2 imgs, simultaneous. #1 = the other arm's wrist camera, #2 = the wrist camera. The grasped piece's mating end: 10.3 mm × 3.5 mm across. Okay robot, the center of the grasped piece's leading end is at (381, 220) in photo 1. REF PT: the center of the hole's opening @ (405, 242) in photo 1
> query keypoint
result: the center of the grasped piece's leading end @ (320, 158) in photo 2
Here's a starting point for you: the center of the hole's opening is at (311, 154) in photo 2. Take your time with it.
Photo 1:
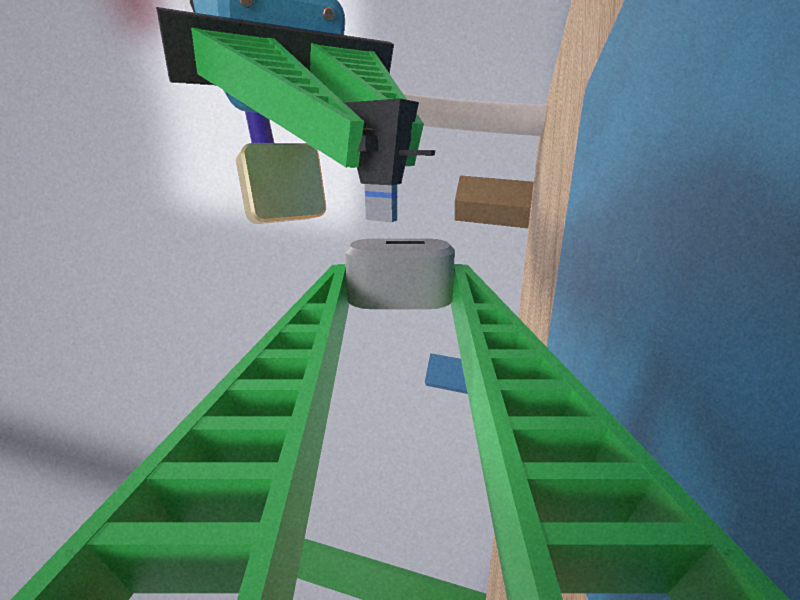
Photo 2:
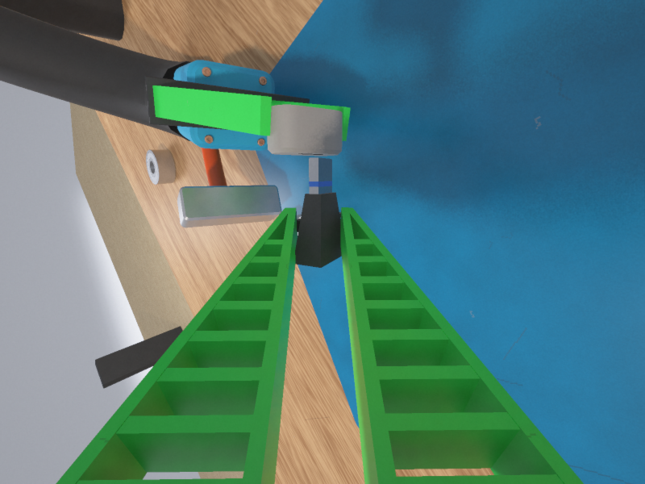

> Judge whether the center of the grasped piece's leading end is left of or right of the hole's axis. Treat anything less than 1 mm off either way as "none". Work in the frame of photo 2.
Right

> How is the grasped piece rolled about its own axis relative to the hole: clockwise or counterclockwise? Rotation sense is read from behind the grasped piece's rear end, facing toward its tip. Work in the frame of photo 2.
Clockwise

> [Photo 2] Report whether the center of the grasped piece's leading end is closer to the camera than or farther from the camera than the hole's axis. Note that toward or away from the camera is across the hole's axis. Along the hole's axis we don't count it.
Closer

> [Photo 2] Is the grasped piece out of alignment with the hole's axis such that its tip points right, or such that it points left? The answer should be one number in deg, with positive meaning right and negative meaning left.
0

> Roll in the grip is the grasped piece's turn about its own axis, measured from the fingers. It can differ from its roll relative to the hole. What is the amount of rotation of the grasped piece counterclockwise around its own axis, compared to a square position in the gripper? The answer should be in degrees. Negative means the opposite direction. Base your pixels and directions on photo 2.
28

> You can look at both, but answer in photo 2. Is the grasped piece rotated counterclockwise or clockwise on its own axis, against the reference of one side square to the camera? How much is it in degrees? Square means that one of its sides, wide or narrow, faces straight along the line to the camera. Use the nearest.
27° counterclockwise
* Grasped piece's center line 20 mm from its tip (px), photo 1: (380, 154)
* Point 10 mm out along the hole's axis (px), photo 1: (405, 206)
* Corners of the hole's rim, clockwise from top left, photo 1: (386, 240), (424, 240), (425, 244), (385, 244)
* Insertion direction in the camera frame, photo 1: [0.00, 0.93, 0.37]
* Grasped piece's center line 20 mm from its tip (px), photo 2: (321, 218)
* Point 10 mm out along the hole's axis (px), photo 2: (311, 179)
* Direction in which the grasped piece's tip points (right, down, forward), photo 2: [0.00, -0.98, -0.21]
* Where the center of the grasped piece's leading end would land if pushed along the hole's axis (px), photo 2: (320, 150)
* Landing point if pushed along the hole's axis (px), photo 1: (381, 228)

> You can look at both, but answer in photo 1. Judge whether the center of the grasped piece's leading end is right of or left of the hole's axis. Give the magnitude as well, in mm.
7.1 mm left
